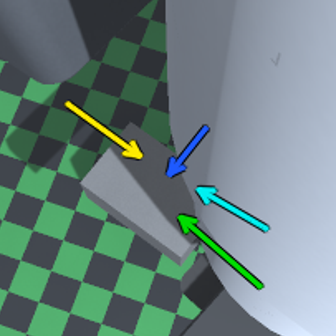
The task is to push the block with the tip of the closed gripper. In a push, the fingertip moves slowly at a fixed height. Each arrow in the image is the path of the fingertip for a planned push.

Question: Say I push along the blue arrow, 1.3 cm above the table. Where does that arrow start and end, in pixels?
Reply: From (205, 128) to (169, 173)

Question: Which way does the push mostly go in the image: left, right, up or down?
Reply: down

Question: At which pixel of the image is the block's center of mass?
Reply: (155, 195)

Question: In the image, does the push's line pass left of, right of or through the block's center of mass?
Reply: Through it

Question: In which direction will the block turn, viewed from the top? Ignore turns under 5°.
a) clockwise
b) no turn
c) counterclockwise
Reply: b
